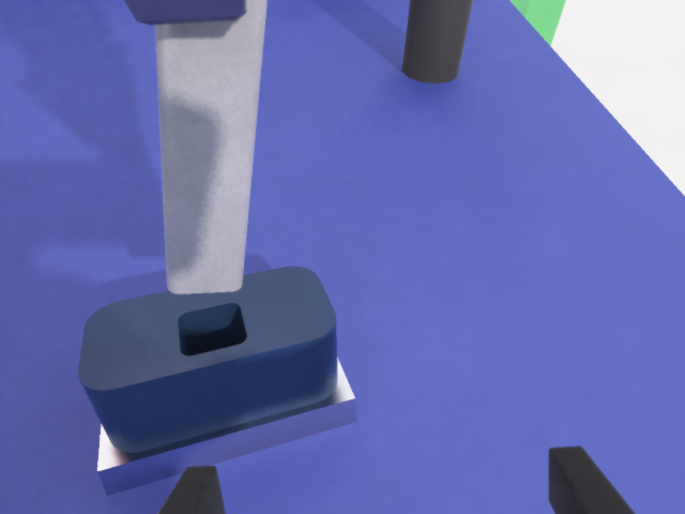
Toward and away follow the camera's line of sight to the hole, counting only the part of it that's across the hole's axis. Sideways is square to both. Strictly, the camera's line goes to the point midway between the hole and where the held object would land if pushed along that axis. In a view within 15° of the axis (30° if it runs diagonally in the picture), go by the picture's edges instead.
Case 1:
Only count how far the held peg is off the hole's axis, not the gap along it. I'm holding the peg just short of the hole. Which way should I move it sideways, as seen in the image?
Left.

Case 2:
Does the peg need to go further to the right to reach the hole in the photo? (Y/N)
N

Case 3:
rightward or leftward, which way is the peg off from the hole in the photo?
rightward

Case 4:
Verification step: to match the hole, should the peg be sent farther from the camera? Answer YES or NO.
YES

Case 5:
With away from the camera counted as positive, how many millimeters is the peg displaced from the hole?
-3 mm

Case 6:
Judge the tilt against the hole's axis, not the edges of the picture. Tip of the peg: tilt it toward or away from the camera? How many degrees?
Toward, 8°

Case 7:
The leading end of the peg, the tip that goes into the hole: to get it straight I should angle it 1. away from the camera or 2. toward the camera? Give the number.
2

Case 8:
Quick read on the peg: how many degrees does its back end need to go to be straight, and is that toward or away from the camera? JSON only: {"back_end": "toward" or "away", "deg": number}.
{"back_end": "away", "deg": 8}

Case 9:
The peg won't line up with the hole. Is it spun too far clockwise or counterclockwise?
It's spun 3° too far clockwise.

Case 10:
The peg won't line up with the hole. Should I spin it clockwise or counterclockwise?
Spin it 3° counterclockwise.

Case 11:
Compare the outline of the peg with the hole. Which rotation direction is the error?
Clockwise

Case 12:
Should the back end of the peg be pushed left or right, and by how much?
Left, 10°

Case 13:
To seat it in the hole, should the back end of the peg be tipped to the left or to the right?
left
